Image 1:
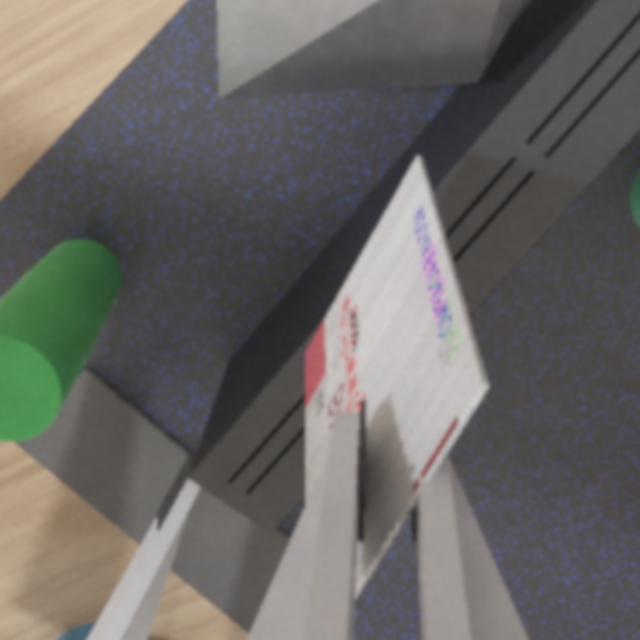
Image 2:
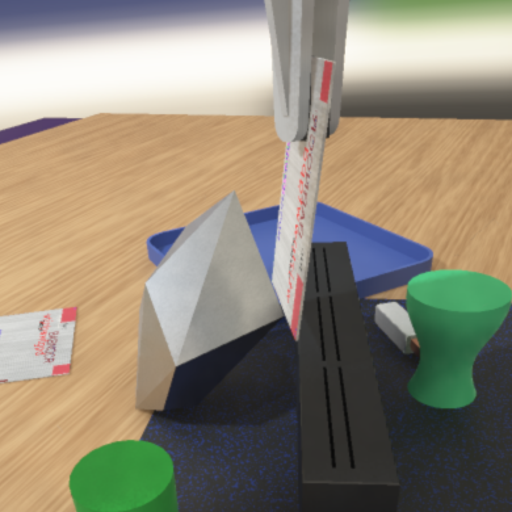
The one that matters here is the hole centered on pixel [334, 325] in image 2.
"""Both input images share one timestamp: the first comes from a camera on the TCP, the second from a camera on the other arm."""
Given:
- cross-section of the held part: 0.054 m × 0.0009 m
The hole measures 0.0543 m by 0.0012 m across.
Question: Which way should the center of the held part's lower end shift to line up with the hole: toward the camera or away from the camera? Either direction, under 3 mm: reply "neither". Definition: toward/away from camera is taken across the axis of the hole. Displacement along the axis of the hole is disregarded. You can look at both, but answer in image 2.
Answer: Away

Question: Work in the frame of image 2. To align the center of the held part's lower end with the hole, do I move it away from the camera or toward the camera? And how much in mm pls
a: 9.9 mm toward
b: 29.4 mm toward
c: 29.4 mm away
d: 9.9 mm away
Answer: d

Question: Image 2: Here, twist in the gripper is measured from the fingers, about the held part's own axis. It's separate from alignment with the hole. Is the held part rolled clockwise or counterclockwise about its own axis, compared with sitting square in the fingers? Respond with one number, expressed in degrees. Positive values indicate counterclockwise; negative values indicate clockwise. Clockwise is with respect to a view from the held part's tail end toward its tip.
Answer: -28

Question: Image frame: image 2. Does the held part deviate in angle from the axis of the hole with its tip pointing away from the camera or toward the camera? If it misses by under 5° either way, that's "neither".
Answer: neither

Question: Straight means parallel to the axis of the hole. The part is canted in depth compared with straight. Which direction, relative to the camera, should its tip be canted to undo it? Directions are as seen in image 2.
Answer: Away from the camera

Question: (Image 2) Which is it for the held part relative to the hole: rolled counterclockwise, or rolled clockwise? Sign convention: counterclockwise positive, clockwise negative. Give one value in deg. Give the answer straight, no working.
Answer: 10
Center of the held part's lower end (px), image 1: [361, 257]
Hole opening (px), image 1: [458, 256]
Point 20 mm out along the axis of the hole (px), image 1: [460, 296]
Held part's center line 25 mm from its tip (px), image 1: [368, 315]
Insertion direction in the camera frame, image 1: [0.04, -0.29, 0.96]
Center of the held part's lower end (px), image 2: [283, 308]
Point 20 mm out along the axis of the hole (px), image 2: [336, 280]
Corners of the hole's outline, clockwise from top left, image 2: [329, 297], [331, 297], [340, 359], [337, 359]
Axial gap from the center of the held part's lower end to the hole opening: 12.7 mm
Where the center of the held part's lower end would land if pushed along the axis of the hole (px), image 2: [283, 337]
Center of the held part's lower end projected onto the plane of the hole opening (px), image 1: [365, 233]
